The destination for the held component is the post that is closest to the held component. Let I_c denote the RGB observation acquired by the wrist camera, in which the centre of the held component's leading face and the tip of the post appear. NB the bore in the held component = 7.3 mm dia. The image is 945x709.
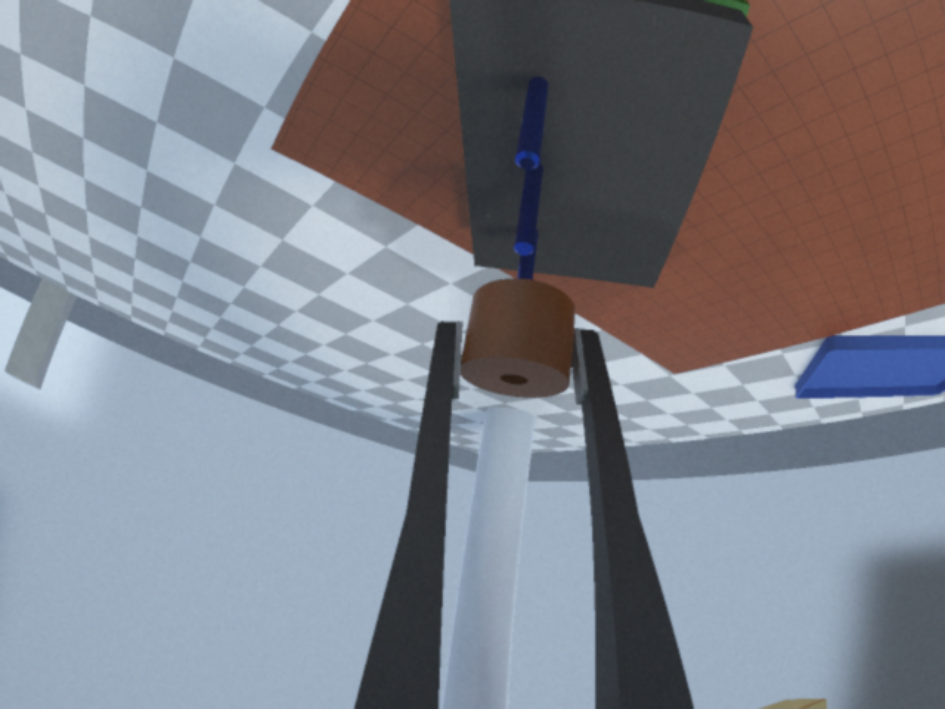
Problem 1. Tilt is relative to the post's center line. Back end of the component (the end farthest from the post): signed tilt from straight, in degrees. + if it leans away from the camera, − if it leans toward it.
4°
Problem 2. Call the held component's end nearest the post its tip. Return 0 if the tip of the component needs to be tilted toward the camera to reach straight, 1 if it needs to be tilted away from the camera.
1
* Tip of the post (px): (523, 251)
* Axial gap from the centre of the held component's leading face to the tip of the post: 20.2 mm
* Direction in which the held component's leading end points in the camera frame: [0.16, -0.90, 0.40]
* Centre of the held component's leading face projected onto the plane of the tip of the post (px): (531, 249)
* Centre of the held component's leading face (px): (524, 306)
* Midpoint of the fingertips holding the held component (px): (517, 331)
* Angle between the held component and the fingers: 15°
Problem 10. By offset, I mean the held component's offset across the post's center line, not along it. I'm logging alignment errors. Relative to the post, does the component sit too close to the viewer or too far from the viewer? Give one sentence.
It sits too close to the viewer.
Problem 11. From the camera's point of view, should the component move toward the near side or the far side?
Toward the far side.
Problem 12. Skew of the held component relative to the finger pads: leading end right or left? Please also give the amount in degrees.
7° right
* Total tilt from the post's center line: 4°
